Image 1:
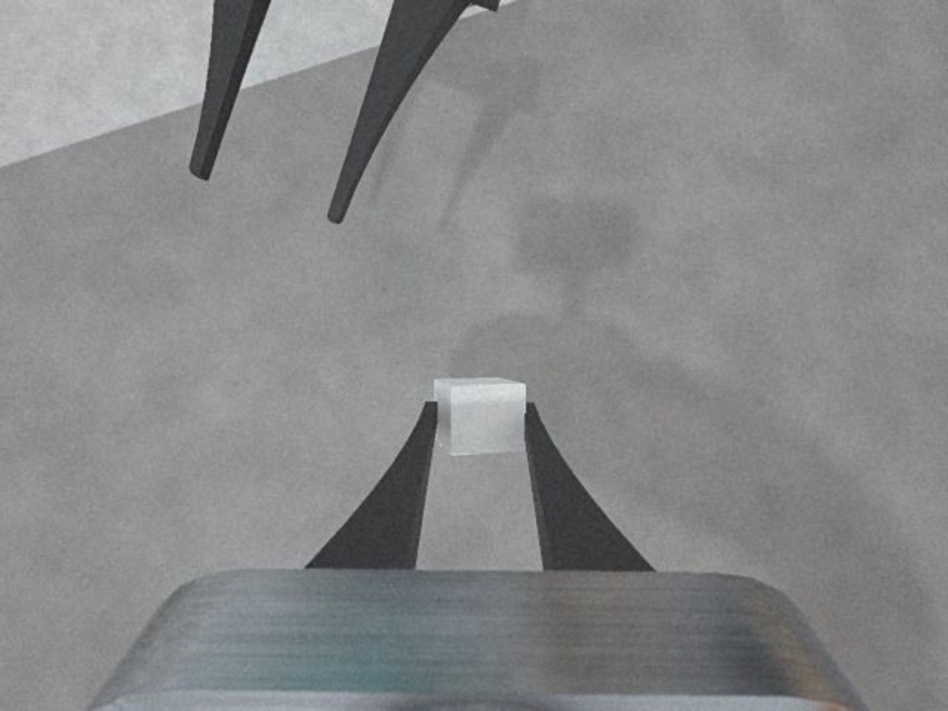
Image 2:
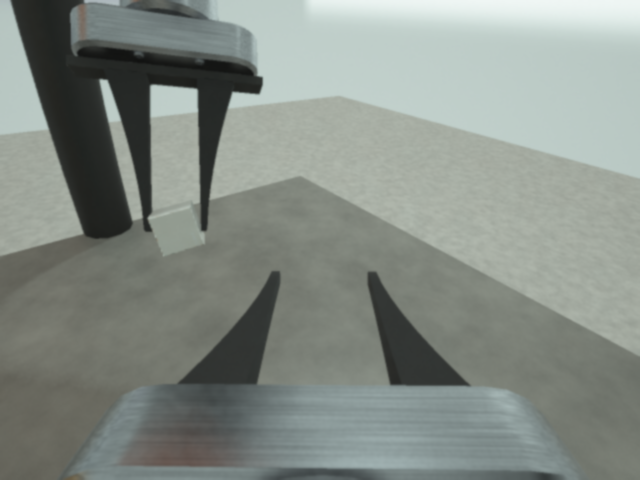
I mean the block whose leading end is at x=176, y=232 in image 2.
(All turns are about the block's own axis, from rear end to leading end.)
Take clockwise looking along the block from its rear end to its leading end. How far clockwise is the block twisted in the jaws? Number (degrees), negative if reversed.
17

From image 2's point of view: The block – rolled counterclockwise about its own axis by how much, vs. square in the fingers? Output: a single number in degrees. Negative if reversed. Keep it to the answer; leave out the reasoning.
17

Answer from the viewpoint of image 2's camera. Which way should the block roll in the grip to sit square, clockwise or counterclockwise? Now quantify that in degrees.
17 deg clockwise

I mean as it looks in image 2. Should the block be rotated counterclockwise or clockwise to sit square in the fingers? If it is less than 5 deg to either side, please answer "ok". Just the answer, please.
Clockwise
